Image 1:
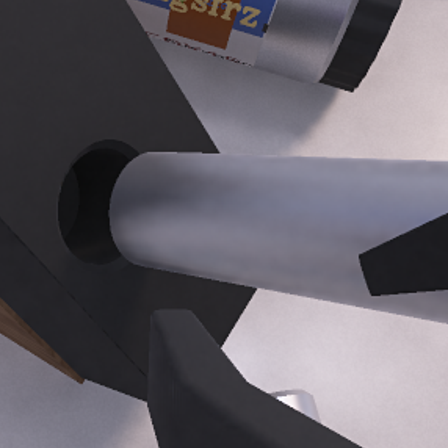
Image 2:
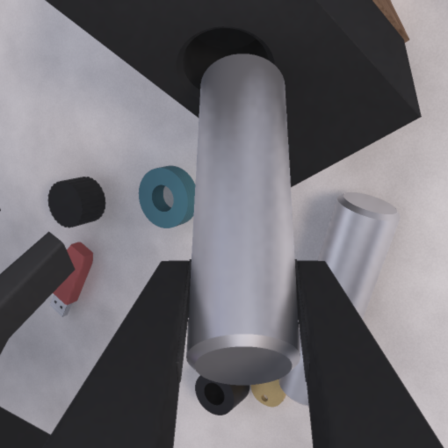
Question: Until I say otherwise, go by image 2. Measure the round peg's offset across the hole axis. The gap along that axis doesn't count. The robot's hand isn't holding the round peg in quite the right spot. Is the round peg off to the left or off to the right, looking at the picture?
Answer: It's off to the right.
